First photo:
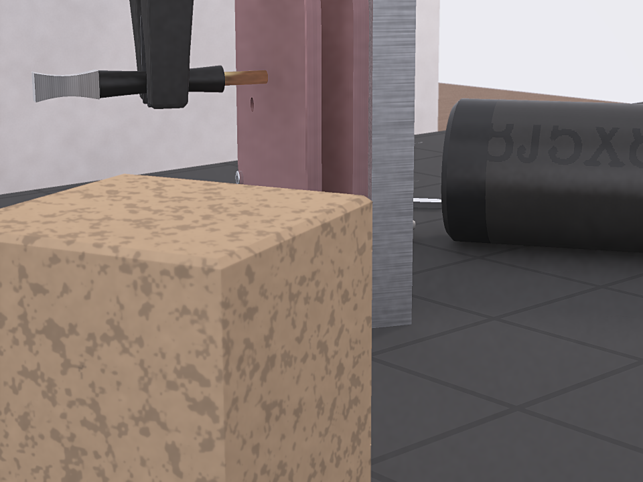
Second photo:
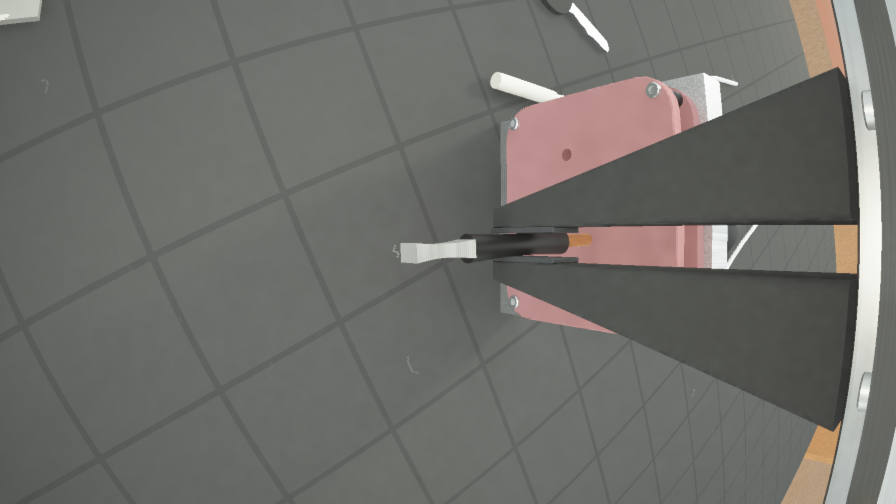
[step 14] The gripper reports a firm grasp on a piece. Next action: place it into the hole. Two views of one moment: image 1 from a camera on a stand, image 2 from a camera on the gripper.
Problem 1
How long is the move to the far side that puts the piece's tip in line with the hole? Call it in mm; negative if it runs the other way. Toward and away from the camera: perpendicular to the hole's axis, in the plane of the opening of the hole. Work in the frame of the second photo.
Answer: +14
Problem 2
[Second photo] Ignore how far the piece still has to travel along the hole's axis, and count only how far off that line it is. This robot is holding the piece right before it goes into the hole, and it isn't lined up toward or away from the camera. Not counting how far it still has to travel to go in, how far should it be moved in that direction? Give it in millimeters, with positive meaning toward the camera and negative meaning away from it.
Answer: -14 mm
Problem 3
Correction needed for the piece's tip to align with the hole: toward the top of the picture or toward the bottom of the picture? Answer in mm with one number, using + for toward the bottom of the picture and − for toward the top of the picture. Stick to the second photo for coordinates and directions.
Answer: -25
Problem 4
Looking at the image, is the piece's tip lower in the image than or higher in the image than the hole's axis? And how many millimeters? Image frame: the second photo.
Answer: 25 mm lower
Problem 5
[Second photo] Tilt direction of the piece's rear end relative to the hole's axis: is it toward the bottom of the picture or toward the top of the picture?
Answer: Down
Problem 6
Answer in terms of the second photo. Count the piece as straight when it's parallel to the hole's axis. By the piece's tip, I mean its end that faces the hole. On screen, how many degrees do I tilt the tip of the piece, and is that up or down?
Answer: 3°, down
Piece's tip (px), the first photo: (266, 76)
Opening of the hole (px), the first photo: (252, 104)
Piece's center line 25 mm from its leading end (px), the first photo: (173, 80)
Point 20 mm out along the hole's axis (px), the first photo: (183, 107)
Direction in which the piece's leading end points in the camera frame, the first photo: [0.94, -0.08, 0.34]
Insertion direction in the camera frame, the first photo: [0.96, -0.07, 0.29]
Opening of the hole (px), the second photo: (566, 154)
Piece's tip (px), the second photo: (587, 239)
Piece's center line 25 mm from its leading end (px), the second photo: (527, 244)
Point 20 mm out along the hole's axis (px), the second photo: (520, 146)
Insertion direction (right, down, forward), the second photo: [0.82, -0.01, 0.57]
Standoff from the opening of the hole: 3 mm
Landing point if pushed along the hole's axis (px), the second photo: (593, 239)
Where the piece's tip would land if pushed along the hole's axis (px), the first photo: (276, 76)
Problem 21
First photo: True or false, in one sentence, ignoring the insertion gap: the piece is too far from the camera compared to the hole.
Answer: False, it is not too far from the camera.
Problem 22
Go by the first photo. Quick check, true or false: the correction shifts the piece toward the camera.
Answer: False
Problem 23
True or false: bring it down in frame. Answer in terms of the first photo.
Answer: True
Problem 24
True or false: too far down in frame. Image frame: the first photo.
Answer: False
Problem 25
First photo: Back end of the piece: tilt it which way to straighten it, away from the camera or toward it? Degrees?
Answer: Away from the camera, 3°
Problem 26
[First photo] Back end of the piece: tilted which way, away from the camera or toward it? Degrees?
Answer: Toward the camera, 3°
